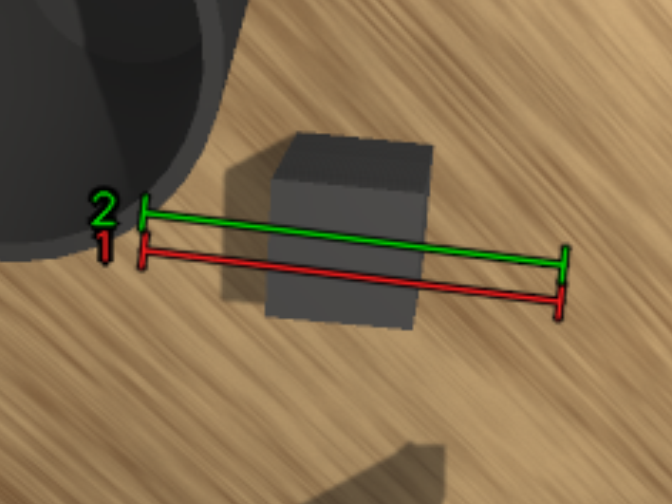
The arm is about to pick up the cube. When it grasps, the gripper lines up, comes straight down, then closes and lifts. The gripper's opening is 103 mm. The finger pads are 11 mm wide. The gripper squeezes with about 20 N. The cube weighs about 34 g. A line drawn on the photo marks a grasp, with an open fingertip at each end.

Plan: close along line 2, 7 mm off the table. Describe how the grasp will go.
It's held firmly, and lifts cleanly.
